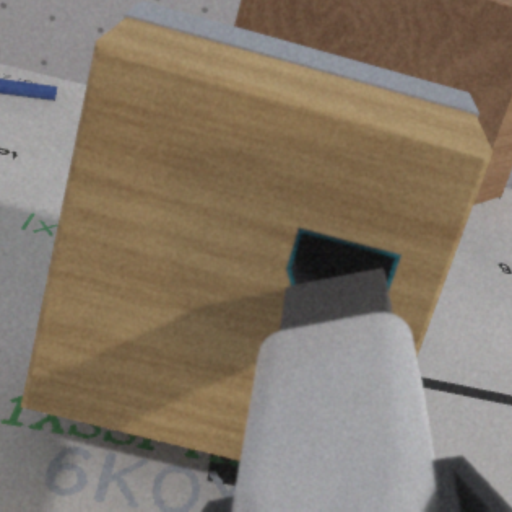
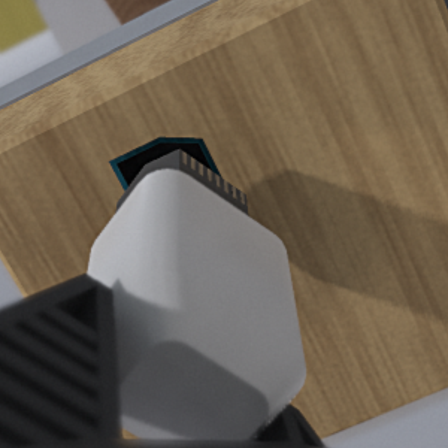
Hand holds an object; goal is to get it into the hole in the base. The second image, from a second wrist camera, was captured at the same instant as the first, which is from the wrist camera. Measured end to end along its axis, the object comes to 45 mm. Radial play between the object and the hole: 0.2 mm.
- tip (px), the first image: (341, 307)
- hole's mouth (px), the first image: (339, 274)
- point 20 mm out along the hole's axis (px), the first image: (337, 363)
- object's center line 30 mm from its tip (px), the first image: (342, 468)
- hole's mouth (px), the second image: (179, 195)
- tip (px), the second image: (188, 202)
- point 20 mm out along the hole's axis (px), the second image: (183, 263)
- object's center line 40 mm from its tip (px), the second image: (188, 377)
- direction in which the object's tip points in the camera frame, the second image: [0.03, -0.50, 0.87]
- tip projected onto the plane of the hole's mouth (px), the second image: (186, 184)
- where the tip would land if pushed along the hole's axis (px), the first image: (341, 284)

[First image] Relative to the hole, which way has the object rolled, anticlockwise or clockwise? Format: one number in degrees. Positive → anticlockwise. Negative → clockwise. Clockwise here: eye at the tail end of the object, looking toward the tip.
28.2

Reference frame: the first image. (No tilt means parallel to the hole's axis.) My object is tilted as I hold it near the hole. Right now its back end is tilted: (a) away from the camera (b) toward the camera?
b

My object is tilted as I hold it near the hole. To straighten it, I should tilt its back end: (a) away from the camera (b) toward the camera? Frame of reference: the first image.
a

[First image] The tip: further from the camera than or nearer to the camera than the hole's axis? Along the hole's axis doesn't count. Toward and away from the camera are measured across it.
further

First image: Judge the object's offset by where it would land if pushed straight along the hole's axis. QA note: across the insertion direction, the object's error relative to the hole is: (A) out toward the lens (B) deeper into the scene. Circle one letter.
B

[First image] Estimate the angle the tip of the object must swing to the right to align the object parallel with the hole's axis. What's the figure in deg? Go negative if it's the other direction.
0.5

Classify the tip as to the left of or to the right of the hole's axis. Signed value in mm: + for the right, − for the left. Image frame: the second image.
1.1

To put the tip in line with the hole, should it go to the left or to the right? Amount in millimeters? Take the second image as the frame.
left, 1.1 mm
